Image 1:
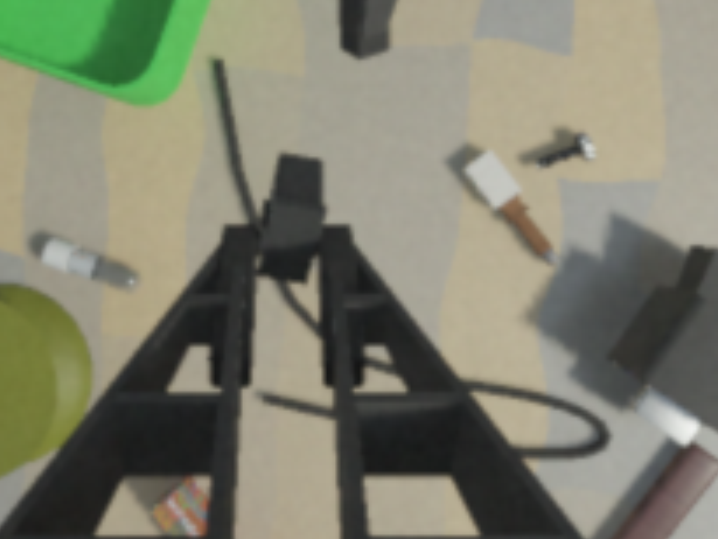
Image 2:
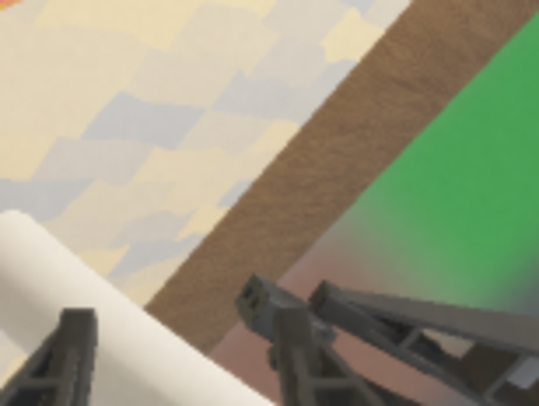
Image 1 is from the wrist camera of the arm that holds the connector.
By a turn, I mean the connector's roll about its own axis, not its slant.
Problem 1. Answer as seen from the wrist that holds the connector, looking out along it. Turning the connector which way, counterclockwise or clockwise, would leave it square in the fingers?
Counterclockwise
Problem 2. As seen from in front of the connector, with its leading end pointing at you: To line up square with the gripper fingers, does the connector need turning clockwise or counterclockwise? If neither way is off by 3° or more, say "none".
Clockwise
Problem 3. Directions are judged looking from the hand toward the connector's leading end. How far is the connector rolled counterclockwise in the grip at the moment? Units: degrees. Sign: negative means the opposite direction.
-11
